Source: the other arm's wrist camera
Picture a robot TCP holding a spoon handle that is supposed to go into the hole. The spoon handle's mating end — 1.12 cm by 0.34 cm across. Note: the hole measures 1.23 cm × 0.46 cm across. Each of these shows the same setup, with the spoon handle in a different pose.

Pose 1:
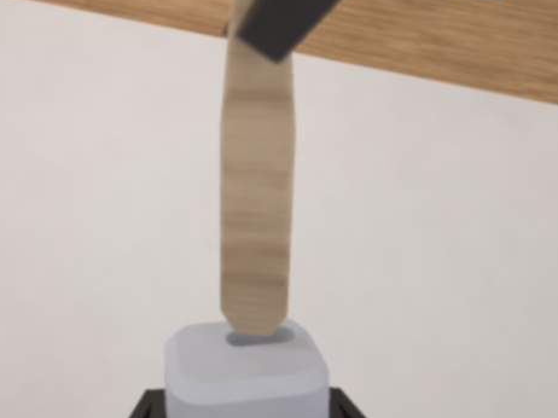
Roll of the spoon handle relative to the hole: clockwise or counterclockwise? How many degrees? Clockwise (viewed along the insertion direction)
Clockwise, 14.9°
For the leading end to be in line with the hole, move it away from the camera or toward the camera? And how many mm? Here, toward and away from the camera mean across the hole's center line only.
Away, 3.0 mm
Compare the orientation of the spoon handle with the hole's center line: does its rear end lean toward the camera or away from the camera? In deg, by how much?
Toward, 9.3°
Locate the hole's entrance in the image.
[260, 336]

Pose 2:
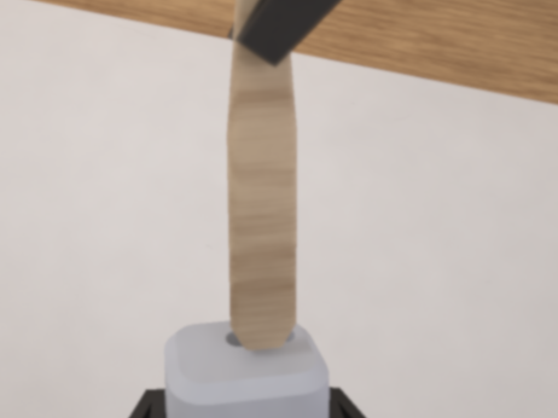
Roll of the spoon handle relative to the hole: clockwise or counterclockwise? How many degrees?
0.0°
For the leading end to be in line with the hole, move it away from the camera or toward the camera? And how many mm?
Away, 4.0 mm
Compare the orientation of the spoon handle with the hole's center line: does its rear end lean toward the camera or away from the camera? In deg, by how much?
0.0°
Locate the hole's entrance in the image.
[260, 336]

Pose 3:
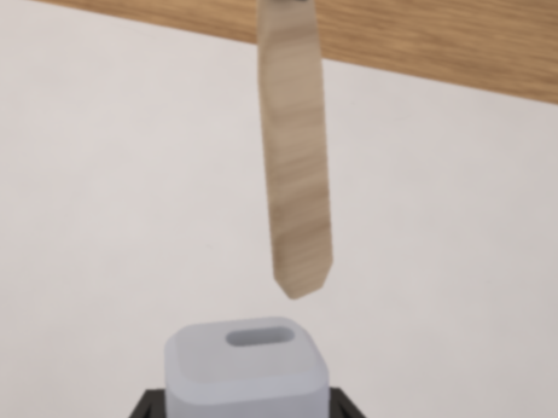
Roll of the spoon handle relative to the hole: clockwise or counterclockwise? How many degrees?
Counterclockwise, 20.1°
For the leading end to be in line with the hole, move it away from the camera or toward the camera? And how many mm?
Away, 3.2 mm
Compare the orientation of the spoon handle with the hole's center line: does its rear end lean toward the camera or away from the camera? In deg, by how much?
Toward, 4.1°
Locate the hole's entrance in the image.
[260, 336]

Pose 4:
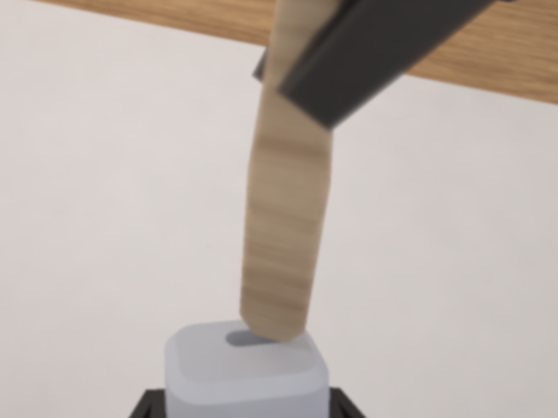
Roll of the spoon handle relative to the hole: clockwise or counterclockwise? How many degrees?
Clockwise, 26.1°
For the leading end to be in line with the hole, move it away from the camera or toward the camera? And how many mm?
Away, 1.3 mm
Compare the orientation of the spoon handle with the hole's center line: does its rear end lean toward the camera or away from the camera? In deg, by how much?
Toward, 23.7°
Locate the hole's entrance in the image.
[260, 336]

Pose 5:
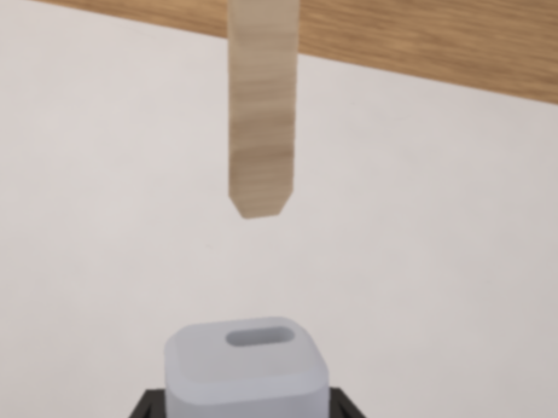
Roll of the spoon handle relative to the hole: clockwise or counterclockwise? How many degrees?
Counterclockwise, 5.5°
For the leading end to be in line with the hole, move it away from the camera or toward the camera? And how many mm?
Away, 0.1 mm
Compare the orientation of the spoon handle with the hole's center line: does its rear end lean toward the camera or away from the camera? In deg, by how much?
Toward, 5.2°
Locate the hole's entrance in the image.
[260, 336]

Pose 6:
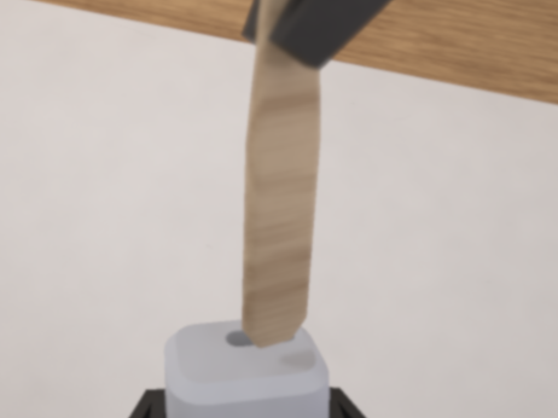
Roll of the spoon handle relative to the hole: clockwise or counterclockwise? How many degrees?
Counterclockwise, 11.6°
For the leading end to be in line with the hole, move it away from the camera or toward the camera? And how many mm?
Away, 6.0 mm
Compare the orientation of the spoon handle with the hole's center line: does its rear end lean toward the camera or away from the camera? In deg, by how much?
Toward, 11.7°
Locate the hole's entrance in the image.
[260, 336]

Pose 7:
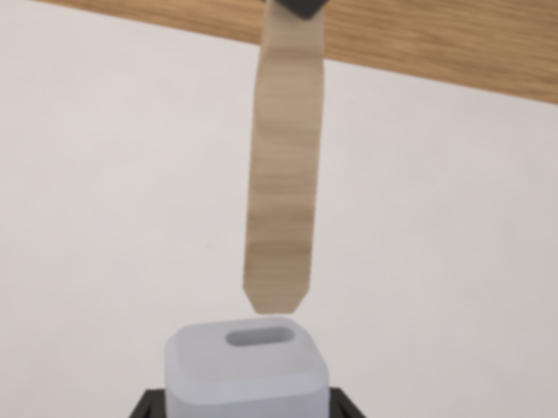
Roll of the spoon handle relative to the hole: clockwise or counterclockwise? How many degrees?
Clockwise, 0.5°
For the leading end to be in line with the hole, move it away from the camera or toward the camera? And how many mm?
Away, 3.9 mm
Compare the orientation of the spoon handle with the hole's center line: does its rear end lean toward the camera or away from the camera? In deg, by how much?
Away, 2.4°
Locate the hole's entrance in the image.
[260, 336]

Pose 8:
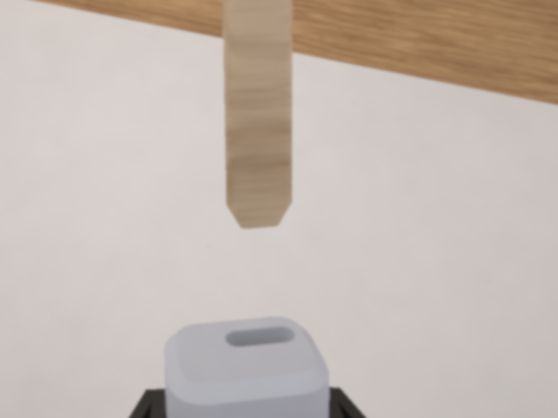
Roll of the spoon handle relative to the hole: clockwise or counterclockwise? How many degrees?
0.0°
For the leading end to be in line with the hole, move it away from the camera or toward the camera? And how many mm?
0.0 mm
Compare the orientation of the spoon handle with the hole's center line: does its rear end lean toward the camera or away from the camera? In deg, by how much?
0.0°
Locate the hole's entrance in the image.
[260, 336]
